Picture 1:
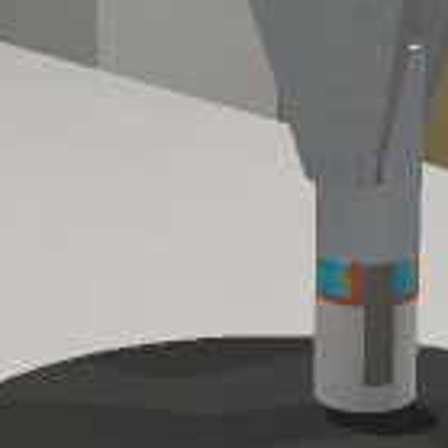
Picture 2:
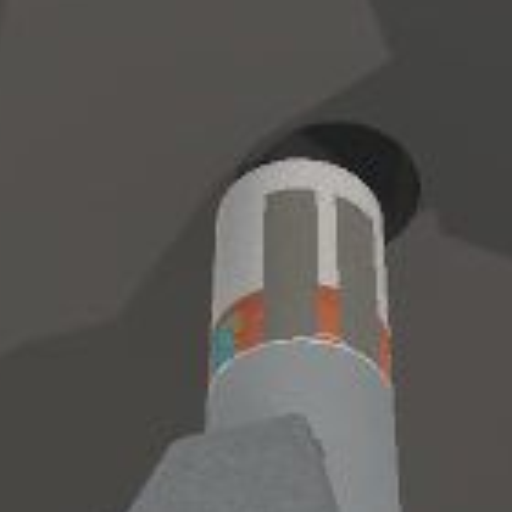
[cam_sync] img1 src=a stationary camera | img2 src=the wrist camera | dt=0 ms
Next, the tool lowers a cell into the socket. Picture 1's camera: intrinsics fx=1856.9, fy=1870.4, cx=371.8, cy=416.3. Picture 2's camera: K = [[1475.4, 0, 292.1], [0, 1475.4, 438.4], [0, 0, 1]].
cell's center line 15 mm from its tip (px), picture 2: [299, 345]
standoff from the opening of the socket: 2.9 mm
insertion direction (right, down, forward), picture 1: [-0.04, 0.94, 0.33]
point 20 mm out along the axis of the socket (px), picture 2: [339, 348]
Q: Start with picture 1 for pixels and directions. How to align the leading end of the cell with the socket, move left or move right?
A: right
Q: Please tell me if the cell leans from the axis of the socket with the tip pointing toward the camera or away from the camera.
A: away
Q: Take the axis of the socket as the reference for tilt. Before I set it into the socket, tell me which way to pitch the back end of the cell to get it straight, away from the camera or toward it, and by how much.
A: Away from the camera by 2°
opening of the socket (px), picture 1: [386, 418]
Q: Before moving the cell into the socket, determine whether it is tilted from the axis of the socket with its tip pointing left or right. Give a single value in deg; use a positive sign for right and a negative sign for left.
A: 1
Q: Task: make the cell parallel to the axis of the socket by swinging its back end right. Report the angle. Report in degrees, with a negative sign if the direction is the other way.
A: 1
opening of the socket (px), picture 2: [335, 193]
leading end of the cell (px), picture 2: [299, 222]
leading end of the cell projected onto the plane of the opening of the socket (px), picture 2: [299, 202]
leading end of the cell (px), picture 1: [364, 396]
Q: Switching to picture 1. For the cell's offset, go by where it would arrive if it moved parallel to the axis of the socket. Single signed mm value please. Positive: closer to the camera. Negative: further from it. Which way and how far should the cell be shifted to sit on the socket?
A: 0.9
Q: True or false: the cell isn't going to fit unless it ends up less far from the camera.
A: True
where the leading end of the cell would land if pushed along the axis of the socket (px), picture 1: [364, 415]
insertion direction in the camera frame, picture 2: [0.01, -0.72, 0.70]
